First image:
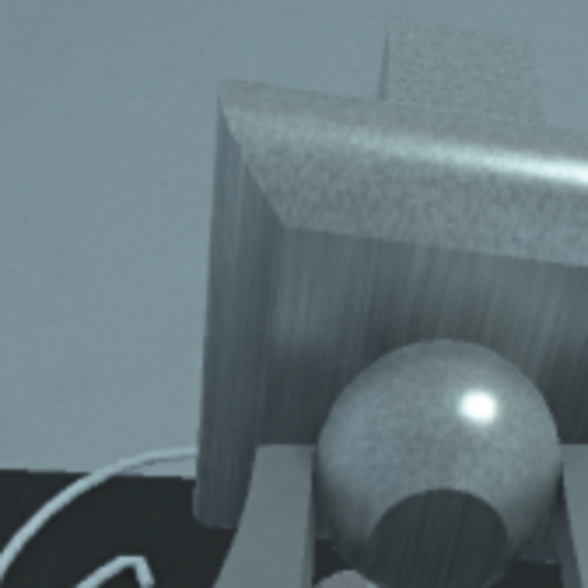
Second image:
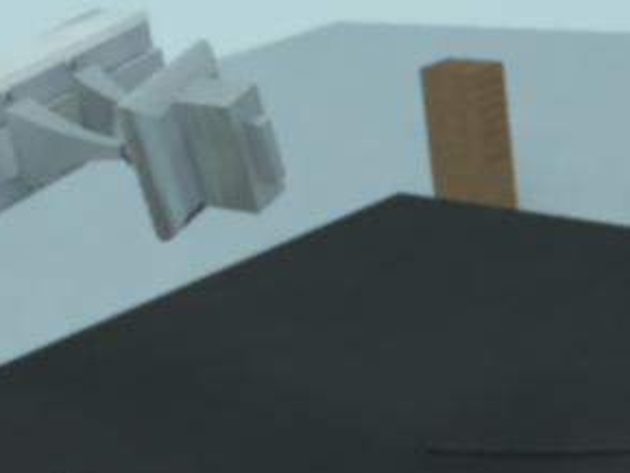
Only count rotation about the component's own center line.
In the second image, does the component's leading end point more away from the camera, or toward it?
Toward
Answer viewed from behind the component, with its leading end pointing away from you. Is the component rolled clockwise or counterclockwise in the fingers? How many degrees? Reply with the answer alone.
Clockwise, 9°
